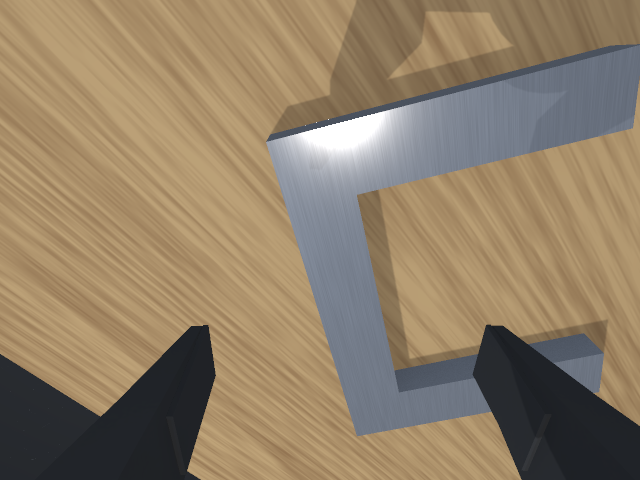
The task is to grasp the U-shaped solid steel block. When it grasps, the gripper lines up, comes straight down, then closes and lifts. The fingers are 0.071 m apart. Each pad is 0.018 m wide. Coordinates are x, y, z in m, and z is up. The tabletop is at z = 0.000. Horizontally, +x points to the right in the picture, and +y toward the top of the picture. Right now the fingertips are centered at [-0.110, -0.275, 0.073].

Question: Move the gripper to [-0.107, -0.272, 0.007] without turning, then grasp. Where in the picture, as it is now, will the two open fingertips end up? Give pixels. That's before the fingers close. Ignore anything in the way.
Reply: [255, 232] and [423, 233]

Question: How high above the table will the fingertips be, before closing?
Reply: 0.007 m

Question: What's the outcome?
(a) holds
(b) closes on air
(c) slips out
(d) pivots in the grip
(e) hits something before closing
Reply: d

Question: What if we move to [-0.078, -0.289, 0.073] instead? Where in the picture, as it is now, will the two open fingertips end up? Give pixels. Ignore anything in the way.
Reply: [333, 386] and [580, 385]

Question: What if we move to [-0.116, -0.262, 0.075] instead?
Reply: [178, 314] and [466, 314]

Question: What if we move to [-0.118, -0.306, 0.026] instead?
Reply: [229, 327] and [398, 327]

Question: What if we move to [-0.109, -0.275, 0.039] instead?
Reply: [239, 280] and [442, 280]

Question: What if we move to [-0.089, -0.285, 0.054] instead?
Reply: [295, 329] and [511, 329]

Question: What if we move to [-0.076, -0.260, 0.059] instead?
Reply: [340, 271] and [587, 272]

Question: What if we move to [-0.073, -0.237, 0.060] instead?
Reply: [351, 195] and [627, 198]
